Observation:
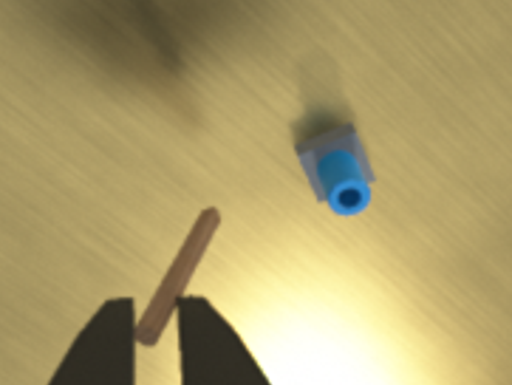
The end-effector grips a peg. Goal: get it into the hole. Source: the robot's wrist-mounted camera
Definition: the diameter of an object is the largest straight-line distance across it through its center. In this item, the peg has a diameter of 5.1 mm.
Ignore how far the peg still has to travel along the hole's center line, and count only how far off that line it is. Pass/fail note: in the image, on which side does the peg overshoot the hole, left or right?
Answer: Left

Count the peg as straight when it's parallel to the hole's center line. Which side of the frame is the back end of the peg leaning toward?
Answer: Left
